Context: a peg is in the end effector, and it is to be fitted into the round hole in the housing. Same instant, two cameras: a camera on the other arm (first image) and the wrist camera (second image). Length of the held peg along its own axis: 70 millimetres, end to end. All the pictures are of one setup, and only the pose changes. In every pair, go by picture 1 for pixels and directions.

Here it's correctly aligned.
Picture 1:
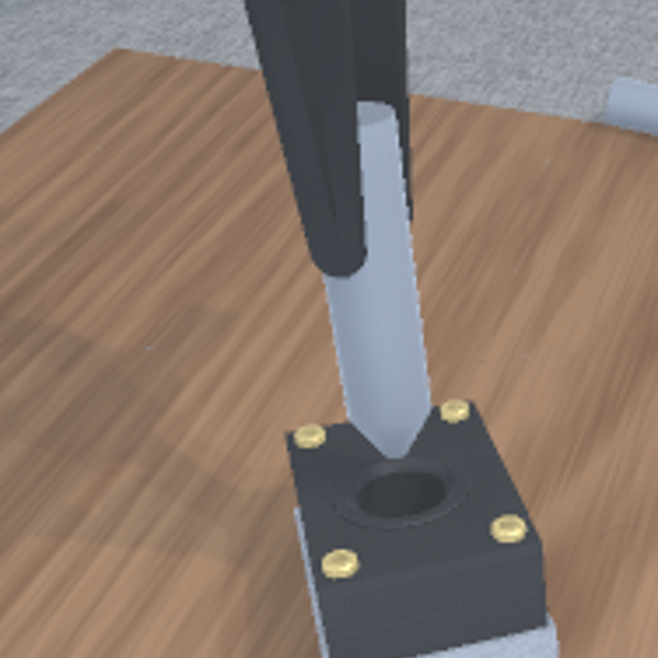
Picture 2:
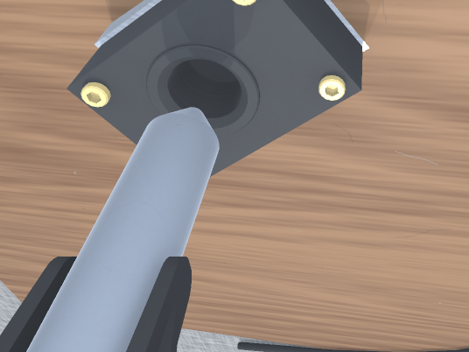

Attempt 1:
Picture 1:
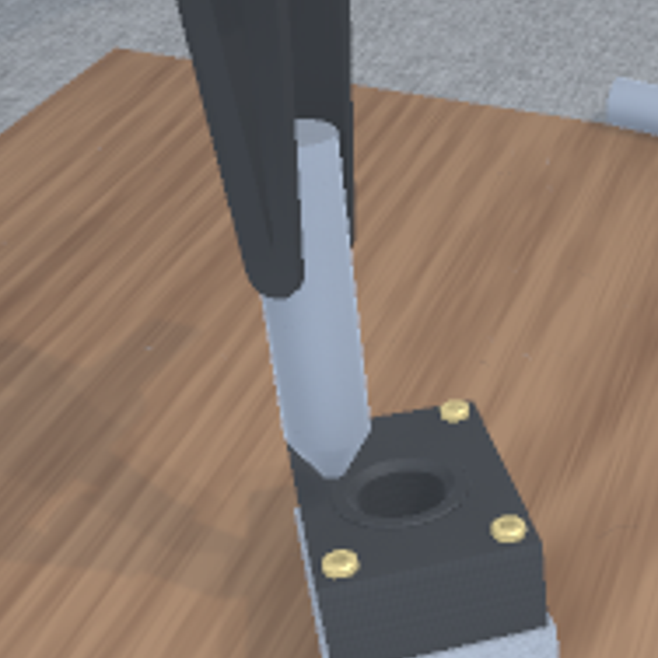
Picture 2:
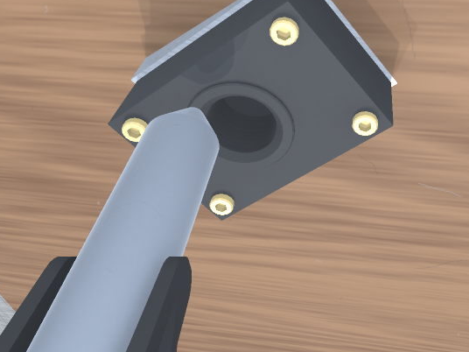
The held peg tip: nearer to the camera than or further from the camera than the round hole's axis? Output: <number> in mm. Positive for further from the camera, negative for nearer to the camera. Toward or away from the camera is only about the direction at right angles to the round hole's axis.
-2
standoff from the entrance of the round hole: 7 mm

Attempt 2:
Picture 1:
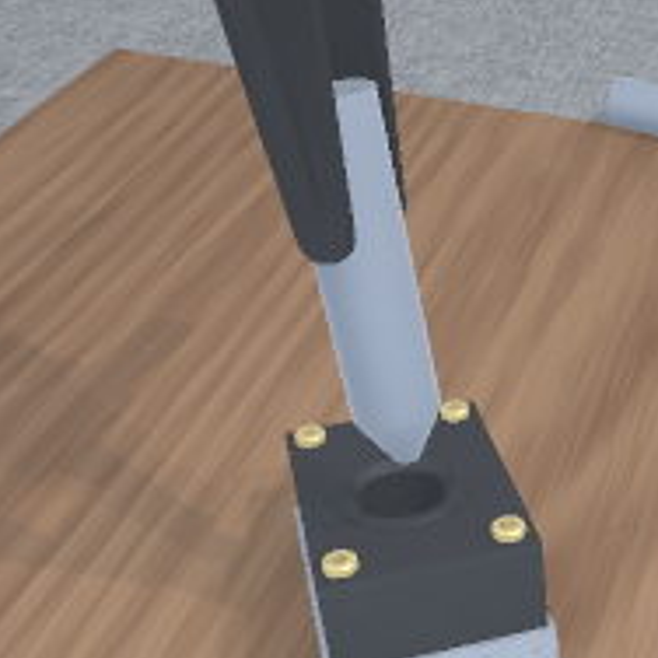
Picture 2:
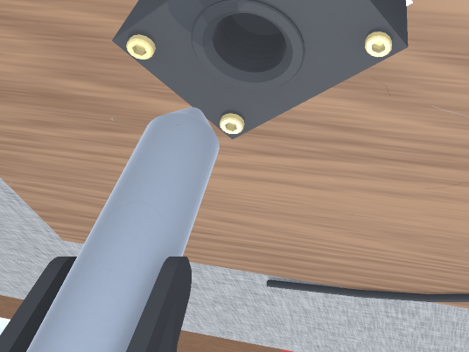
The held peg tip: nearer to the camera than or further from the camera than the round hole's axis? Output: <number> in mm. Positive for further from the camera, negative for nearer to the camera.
-15
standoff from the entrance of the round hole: 16 mm
